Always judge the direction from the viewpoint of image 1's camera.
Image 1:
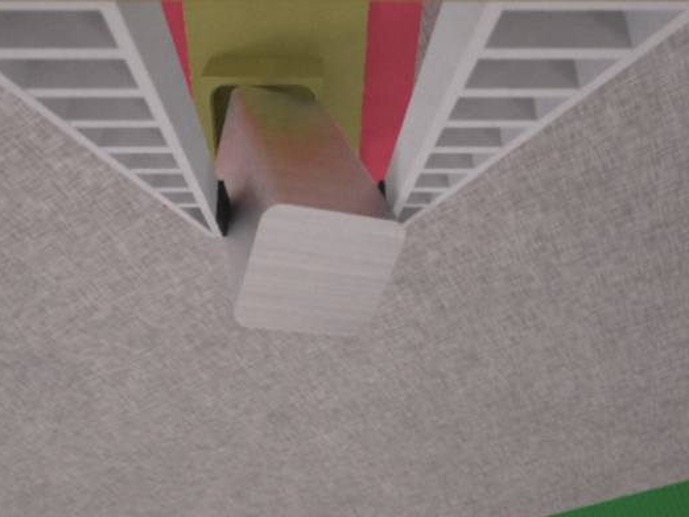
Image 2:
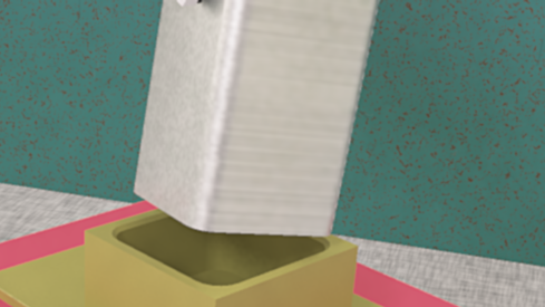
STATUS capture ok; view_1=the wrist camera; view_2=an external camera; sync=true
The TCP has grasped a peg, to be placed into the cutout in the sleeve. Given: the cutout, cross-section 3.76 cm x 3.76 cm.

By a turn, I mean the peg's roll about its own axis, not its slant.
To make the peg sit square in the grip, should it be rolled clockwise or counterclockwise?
Counterclockwise
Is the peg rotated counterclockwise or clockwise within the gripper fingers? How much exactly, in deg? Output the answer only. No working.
Clockwise, 16°
